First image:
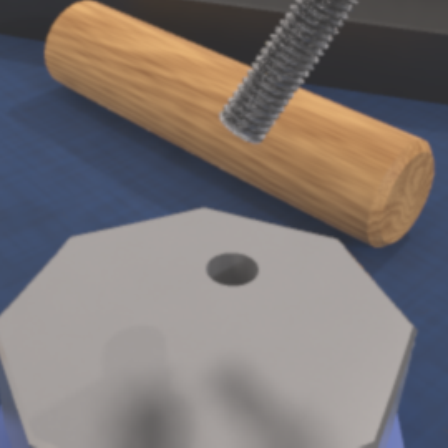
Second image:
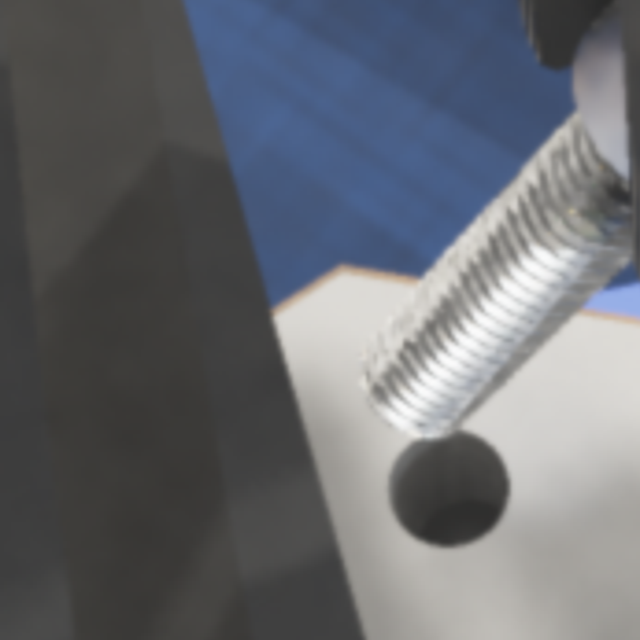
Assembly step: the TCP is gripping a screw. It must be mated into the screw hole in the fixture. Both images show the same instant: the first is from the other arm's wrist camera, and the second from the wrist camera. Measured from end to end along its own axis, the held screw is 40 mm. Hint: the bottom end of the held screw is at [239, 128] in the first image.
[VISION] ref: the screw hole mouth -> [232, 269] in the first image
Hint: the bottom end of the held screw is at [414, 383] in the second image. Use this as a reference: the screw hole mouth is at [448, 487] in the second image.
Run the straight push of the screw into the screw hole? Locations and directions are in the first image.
No. Tilt the screw's tail end 31° left and 10° toward the camera, pivoting on its leading end. Then push it straight in.
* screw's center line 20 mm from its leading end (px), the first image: [314, 18]
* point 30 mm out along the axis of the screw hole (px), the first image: [241, 112]
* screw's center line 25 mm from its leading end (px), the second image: [605, 183]
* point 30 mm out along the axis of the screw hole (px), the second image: [413, 375]
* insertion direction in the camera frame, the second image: [0.06, 0.22, 0.97]
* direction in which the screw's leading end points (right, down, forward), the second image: [-0.44, 0.40, 0.81]
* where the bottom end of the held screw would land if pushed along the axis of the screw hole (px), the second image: [446, 483]
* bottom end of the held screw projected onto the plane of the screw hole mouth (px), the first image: [231, 267]

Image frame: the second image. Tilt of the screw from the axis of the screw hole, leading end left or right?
left

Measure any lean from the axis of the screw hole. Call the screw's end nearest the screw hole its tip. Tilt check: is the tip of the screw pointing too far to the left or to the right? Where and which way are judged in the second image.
left
